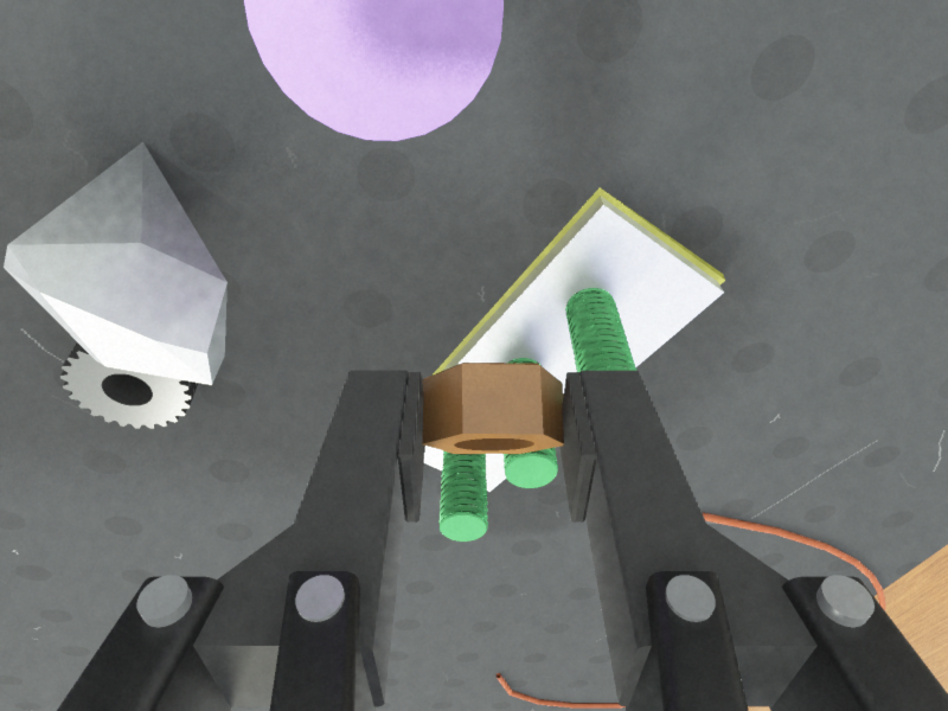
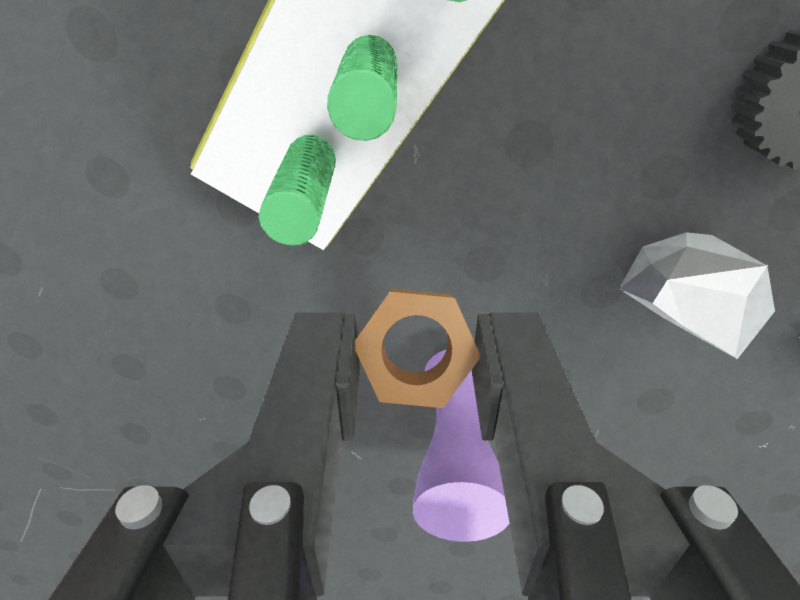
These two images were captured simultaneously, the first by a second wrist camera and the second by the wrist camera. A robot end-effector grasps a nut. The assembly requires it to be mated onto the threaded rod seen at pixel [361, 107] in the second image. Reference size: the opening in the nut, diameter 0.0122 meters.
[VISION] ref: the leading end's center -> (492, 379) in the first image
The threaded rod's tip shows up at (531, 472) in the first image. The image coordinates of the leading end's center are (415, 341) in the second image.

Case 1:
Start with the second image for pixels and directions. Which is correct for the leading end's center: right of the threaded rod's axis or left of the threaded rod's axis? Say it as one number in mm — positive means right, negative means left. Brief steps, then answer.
Leading end at (415, 341), threaded rod at (361, 107)
Gap along the axis ≈ 13.6 mm
Pushed straight on, it lands at (414, 298)
Its miss has a component of 57.4 px right
Scale that way ≈ 5.27 px/mm
Offset = 57.4 / 5.27 = 10.9 mm
So: 10.9
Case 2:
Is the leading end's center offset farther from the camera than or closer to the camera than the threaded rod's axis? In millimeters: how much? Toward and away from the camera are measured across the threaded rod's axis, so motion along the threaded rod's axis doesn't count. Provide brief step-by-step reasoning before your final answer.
The second image: leading end at (415, 341), threaded rod at (361, 107)
The first image: leading end at (492, 379), threaded rod at (531, 472)
Let g be the gap along the axis, d the offset away from the second image's camera, and s the offset to the right in the second image
s ≈ 10.9 mm
In the second image it looks 38.5 mm out along the axis: 0.28 g + 0.94 d - 0.2 s = 38.5
In the first image it looks -14.7 mm out along the axis: 0.78 g - 0.62 d - 0.1 s = -14.7
Solving: g = 13.7 mm, d = 39.2 mm
So: 39.2 mm farther
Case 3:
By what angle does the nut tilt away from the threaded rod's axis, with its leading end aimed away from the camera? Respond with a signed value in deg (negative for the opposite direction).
32
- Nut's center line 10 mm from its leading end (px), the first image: (494, 443)
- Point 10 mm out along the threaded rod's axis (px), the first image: (534, 511)
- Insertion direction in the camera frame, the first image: [0.00, -0.65, 0.76]
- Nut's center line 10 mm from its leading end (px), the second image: (416, 350)
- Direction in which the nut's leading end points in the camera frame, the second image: [0.01, -0.07, 1.00]
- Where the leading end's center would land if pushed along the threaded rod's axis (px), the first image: (490, 326)
